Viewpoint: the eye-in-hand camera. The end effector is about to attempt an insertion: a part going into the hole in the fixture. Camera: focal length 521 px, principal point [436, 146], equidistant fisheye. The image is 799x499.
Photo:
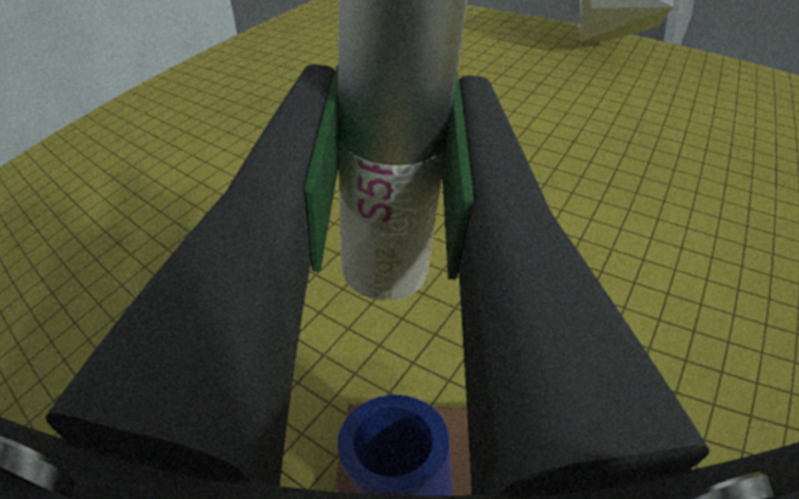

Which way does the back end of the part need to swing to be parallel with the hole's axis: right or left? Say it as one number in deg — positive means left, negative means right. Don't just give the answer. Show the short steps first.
Tip at [384, 267]
30 mm back along its center line: [394, 115]
If it were straight, that would be at [361, 106]
The difference has a component of 30.3 px right
At about 7.73 px/mm, that's 30.3 / 7.73 = 3.9 mm
Its back end leans asin(3.9 / 30) = 7° that way, so its tip points left
=> 7
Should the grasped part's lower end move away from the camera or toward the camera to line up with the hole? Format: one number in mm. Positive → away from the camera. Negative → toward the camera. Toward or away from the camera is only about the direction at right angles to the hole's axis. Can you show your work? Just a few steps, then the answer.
Tip at [384, 267], hole at [392, 441]
Gap along the axis ≈ 34.7 mm
Pushed straight in, it lands at [403, 376]
Its miss has a component of 61.1 px away from the camera
Scale that way ≈ 4.16 px/mm
Offset = 61.1 / 4.16 = 14.7 mm
=> -14.7
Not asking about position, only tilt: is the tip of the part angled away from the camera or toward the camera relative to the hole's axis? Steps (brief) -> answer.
Tip at [384, 267]
30 mm back along its center line: [394, 115]
If it were straight, that would be at [361, 106]
The difference has a component of 10.7 px toward the camera
At about 3.77 px/mm, that's 10.7 / 3.77 = 2.8 mm
Its back end leans asin(2.8 / 30) = 5° that way, so its tip points away from the camera
=> away
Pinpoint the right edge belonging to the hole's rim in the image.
[432, 433]
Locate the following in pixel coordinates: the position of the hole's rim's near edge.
[400, 476]
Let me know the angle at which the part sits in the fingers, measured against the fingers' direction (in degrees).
90°
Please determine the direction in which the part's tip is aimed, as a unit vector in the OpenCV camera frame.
[-0.10, 0.80, 0.60]
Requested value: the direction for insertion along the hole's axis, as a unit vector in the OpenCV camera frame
[0.04, 0.84, 0.55]
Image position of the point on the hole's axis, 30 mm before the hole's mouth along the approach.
[371, 360]
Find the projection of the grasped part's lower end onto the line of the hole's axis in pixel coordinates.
[366, 343]
